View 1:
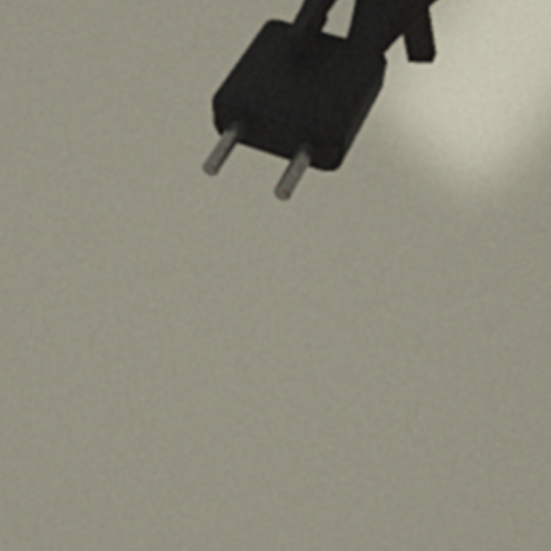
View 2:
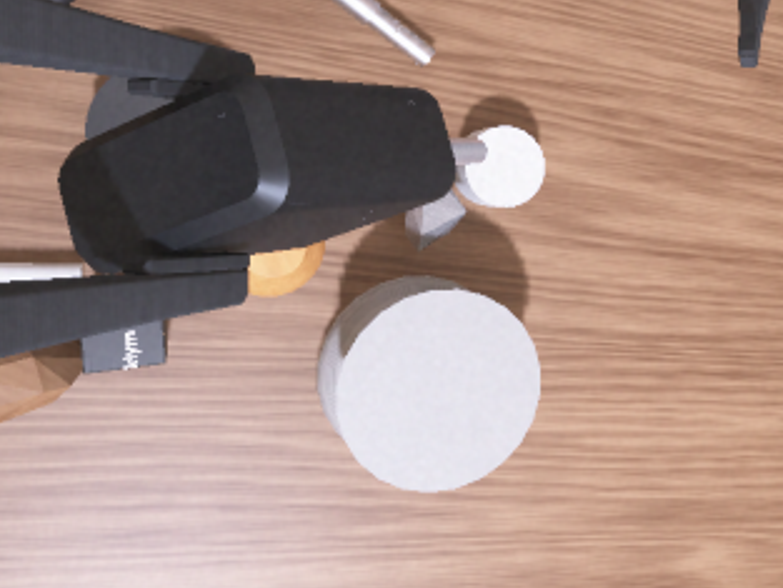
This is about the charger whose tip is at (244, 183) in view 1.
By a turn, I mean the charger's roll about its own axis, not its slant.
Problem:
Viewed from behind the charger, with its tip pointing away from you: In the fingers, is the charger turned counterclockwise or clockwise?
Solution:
counterclockwise

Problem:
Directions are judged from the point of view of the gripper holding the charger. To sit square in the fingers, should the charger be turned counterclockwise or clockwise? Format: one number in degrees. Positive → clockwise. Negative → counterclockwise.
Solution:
18.0

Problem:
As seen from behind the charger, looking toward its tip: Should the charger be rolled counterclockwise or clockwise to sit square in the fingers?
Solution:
clockwise

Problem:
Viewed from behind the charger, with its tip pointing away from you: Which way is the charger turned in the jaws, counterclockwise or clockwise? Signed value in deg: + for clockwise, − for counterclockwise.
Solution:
-18.0
